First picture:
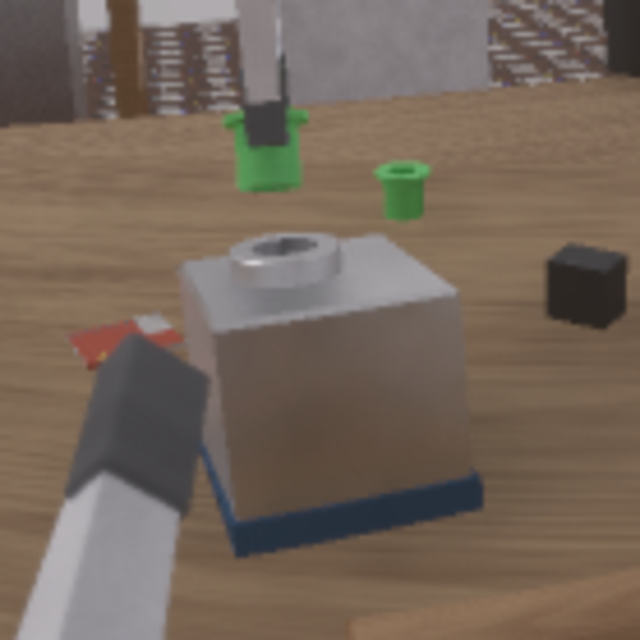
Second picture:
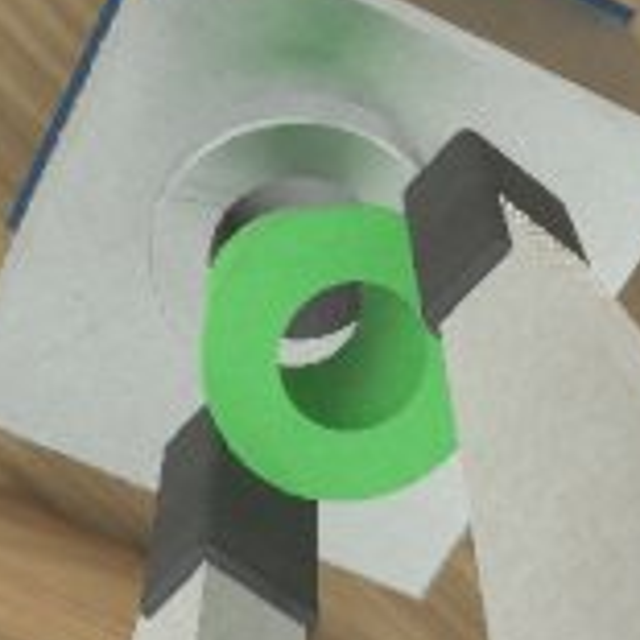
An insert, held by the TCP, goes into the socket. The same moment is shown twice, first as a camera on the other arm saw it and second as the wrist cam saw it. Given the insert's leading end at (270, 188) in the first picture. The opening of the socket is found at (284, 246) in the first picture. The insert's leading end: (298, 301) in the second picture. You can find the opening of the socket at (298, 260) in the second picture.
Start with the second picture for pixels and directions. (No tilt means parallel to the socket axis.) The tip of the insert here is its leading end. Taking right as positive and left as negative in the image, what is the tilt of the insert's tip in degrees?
-12.5°

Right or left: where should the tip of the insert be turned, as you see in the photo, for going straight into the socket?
right

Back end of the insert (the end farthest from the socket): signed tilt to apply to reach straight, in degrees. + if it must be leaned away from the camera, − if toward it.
15.0°

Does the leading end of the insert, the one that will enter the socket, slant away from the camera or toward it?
away

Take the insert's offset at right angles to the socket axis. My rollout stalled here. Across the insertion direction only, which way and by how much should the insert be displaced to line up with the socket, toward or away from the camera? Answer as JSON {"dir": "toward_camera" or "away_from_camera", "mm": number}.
{"dir": "away_from_camera", "mm": 3.3}

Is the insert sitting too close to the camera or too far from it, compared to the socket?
Too close
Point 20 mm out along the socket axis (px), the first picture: (276, 167)
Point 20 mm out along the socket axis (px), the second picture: (297, 370)
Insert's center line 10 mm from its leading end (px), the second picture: (326, 329)
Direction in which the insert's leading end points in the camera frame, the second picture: [-0.21, -0.15, 0.97]
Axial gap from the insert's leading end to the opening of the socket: 14.5 mm
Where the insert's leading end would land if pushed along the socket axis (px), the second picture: (299, 228)
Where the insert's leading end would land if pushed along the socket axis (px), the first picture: (276, 244)
